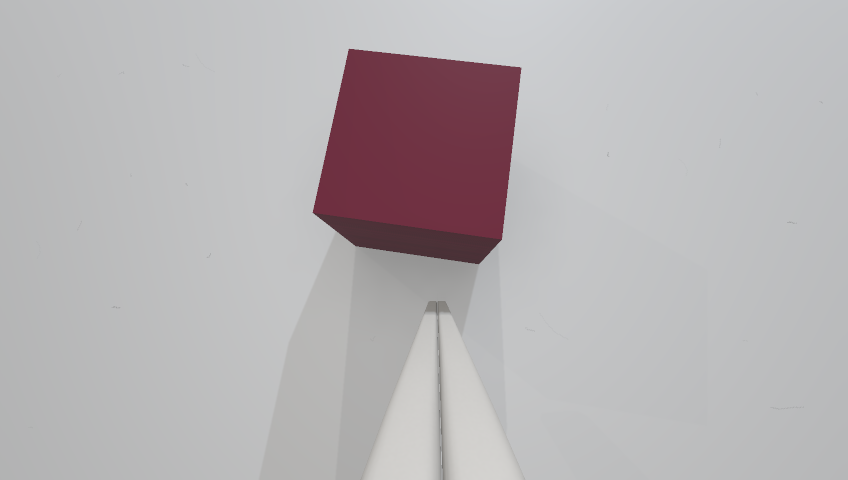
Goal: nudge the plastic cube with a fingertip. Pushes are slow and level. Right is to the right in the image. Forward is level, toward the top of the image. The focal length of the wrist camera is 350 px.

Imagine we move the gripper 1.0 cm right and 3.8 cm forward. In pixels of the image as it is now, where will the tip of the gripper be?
(467, 201)

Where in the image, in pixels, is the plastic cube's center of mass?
(423, 172)

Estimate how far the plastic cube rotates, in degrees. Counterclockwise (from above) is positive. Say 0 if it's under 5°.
21

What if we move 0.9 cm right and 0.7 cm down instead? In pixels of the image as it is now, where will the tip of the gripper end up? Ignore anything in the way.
(463, 315)

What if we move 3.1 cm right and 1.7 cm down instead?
(523, 315)

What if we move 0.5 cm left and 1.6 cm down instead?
(422, 315)
